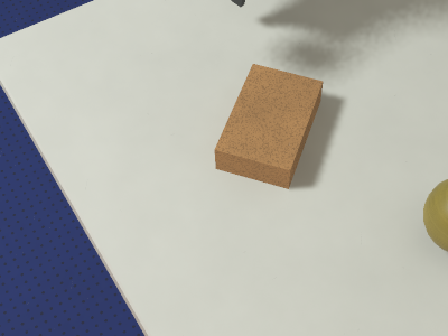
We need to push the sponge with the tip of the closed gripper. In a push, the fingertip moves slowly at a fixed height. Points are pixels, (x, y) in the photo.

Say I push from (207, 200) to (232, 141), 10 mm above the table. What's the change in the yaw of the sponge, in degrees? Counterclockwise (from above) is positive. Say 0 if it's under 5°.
-16
